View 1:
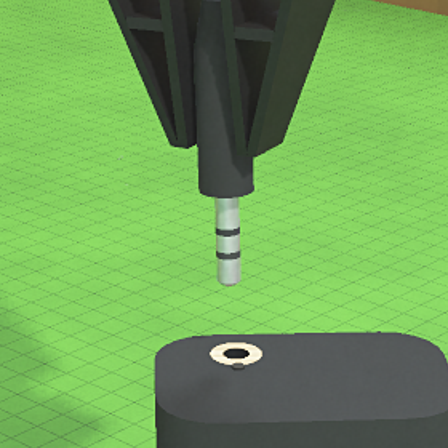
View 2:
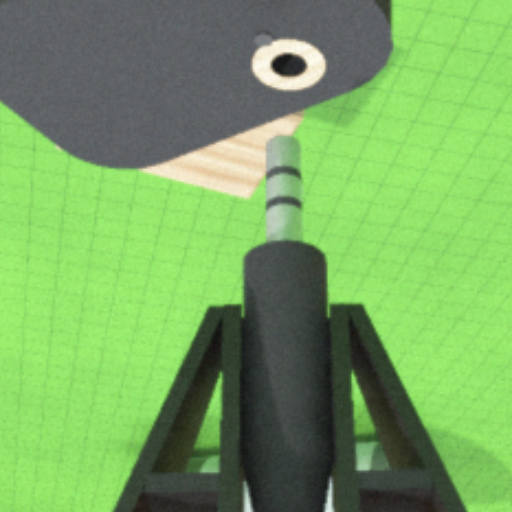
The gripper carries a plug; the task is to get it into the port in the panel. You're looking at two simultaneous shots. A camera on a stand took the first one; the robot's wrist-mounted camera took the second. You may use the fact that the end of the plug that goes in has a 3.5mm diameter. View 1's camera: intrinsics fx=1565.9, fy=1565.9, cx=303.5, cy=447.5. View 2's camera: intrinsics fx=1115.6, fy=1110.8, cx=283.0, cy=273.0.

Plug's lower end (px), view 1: (229, 283)
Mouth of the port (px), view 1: (236, 353)
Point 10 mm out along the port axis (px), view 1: (236, 292)
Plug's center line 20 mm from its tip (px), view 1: (225, 148)
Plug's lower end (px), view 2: (282, 141)
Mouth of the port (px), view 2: (288, 65)
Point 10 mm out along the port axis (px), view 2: (285, 138)
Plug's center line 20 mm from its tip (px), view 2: (285, 318)
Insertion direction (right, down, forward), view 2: [0.03, -0.85, 0.52]
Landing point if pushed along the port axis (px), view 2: (287, 49)
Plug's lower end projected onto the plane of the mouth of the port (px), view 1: (229, 360)

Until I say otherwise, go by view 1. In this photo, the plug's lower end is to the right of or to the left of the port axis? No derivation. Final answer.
Left

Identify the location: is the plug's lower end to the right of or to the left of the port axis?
Left

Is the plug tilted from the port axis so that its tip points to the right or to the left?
Right

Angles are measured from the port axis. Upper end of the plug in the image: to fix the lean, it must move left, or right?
right

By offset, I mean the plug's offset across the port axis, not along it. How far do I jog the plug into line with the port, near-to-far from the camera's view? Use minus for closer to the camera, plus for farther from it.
+2.3 mm

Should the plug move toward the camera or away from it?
away

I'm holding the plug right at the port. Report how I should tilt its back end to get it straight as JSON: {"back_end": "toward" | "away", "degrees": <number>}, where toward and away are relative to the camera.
{"back_end": "toward", "degrees": 2}

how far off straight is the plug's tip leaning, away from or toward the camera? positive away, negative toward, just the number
-2°

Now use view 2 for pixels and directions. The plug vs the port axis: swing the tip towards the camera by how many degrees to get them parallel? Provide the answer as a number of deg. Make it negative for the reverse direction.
-1
